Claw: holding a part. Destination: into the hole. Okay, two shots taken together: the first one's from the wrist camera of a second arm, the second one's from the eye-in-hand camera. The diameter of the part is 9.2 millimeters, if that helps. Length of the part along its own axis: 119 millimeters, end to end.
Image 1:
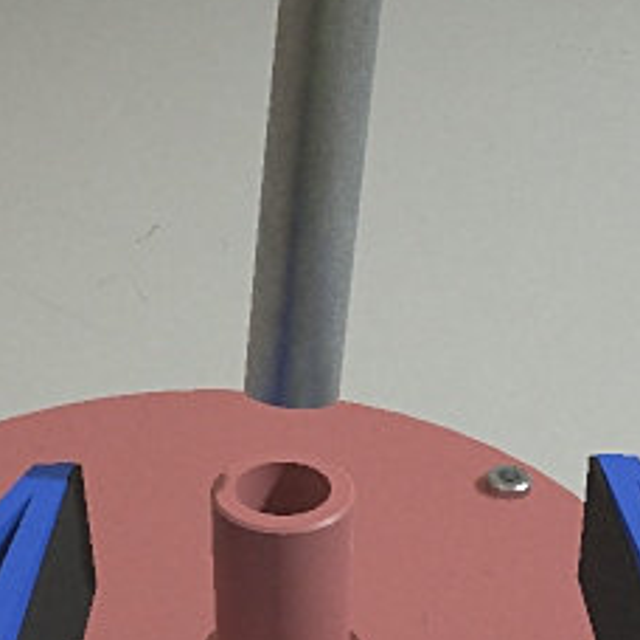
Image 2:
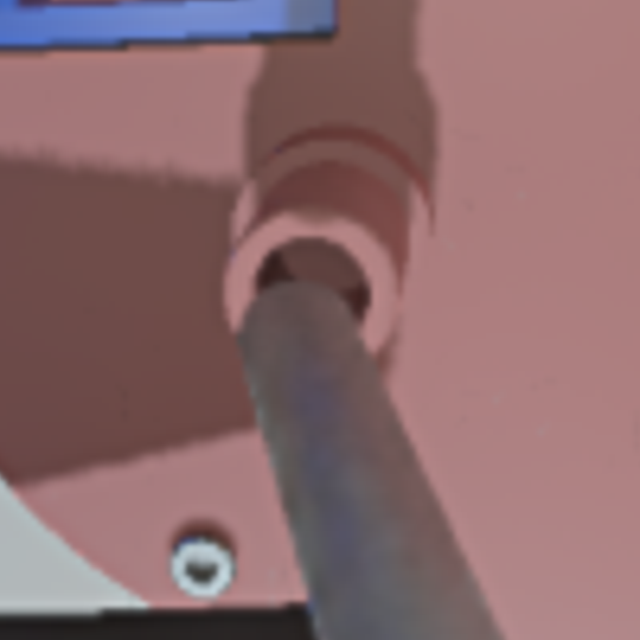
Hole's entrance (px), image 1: (282, 488)
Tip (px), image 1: (291, 393)
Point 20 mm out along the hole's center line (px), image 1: (283, 308)
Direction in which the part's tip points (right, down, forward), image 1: [-0.11, 0.92, 0.38]
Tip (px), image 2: (297, 336)
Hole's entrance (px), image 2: (311, 294)
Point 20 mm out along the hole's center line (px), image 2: (287, 356)
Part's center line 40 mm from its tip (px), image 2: (373, 545)
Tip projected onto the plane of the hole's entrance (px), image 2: (309, 303)
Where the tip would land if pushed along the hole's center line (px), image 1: (290, 489)
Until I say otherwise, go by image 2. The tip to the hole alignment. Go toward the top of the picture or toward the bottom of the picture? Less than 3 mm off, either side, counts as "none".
none
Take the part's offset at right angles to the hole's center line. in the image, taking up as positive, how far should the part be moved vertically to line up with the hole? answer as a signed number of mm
+0.8 mm
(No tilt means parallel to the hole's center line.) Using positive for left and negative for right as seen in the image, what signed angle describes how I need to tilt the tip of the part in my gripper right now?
-11°
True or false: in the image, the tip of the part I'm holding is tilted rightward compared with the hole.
False
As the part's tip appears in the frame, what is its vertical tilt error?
Tip tilted up
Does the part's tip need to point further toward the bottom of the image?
Yes
